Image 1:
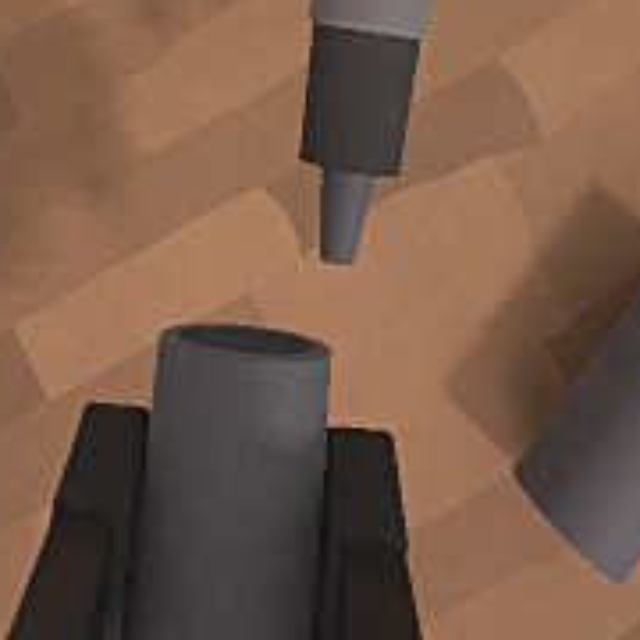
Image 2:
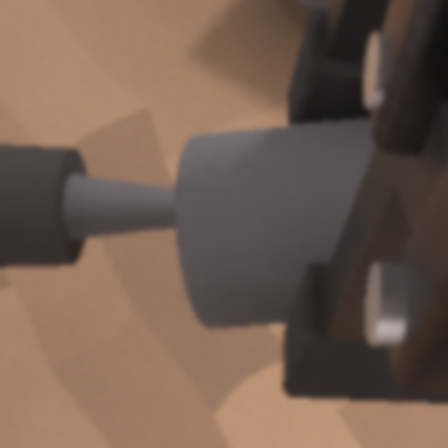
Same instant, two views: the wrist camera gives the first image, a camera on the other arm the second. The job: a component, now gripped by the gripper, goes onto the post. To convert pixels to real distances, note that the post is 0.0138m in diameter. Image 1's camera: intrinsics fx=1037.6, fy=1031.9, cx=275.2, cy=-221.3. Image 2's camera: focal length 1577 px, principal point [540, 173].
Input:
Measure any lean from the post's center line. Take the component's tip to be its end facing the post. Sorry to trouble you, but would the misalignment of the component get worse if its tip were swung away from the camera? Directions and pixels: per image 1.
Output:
Yes
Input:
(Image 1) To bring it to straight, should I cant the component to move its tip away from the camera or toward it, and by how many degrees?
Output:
Tip toward the camera, 5°
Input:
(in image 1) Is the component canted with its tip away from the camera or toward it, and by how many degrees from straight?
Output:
Tip away from the camera, 5°
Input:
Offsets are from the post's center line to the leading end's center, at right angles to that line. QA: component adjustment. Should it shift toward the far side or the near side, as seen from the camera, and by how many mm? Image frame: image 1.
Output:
Far side, 16 mm
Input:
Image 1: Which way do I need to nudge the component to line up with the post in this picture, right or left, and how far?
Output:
Right, 9 mm
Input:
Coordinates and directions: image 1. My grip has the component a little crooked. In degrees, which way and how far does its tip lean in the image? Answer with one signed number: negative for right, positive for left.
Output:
4°
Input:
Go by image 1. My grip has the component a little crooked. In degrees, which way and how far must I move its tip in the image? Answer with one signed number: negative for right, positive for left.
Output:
-4°
